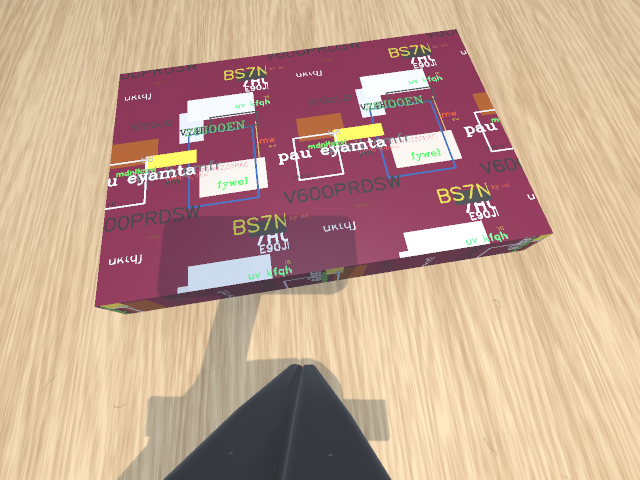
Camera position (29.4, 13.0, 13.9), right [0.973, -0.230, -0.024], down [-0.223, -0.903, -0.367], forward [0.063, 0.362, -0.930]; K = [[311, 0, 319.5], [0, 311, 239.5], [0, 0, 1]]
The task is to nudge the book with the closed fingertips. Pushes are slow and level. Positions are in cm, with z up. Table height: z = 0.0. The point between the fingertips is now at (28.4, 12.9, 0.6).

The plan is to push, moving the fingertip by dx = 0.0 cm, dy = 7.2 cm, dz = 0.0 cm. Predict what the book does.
It slides, and turns clockwise by about 10° (seen from above).
